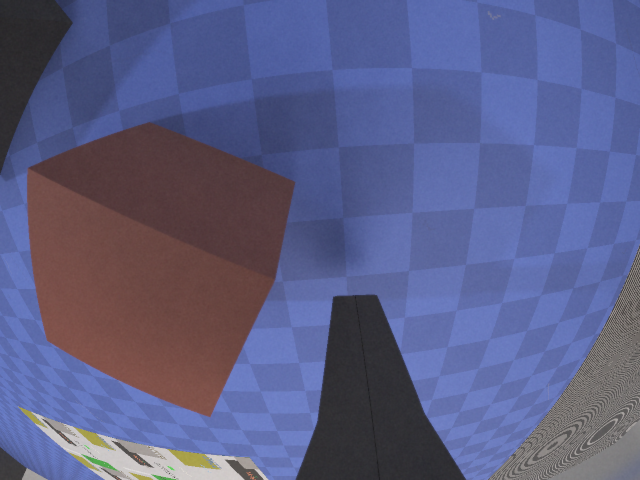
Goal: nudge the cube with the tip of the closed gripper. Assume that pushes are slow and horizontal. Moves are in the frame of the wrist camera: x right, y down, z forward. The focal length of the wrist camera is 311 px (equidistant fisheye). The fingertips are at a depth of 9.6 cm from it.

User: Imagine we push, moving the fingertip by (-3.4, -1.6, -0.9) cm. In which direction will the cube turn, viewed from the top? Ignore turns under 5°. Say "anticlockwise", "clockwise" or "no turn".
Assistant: no turn
